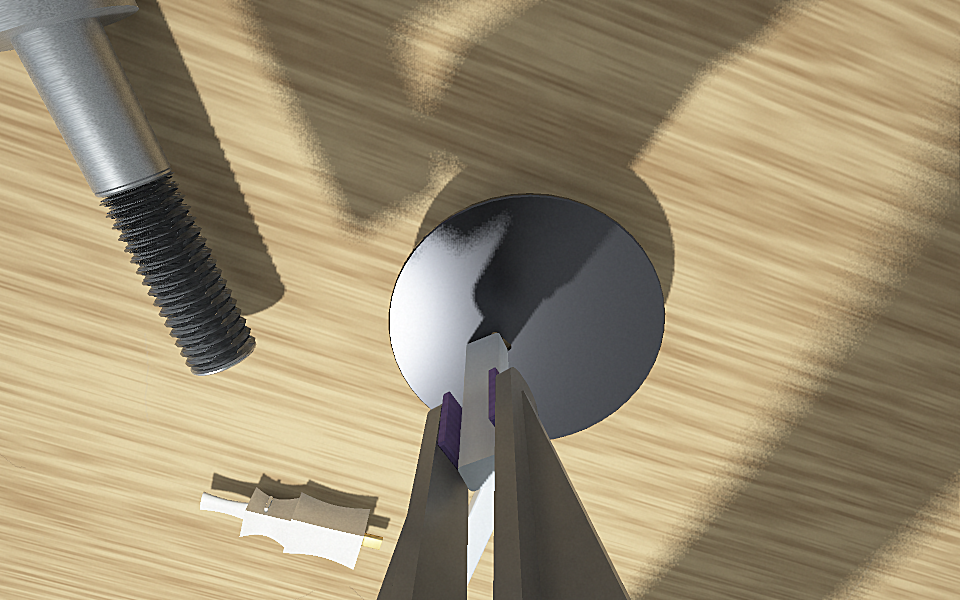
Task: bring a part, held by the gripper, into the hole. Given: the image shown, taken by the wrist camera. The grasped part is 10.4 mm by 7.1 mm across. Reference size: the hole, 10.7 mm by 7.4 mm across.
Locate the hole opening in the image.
[490, 350]
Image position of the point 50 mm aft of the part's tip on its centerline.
[486, 461]
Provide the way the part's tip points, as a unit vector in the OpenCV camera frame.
[0.01, -0.41, 0.91]
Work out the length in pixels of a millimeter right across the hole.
3.5
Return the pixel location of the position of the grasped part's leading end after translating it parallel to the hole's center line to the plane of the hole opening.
[486, 346]
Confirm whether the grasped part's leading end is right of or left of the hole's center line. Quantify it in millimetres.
Left, 1.1 mm
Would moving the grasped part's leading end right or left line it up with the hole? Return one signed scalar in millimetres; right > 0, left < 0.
1.1
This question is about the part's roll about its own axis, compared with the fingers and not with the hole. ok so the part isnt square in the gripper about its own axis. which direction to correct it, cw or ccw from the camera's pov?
ccw
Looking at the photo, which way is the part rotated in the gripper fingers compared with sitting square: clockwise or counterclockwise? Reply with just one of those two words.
clockwise
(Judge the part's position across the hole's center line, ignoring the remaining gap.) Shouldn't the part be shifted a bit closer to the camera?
No
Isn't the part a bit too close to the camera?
Yes
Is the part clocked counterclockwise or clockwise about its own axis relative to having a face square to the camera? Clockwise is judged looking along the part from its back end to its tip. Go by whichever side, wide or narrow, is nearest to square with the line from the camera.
Counterclockwise
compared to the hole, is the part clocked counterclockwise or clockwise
clockwise
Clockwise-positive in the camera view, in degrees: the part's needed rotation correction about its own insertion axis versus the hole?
-21°
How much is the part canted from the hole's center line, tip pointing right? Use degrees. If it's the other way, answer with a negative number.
0
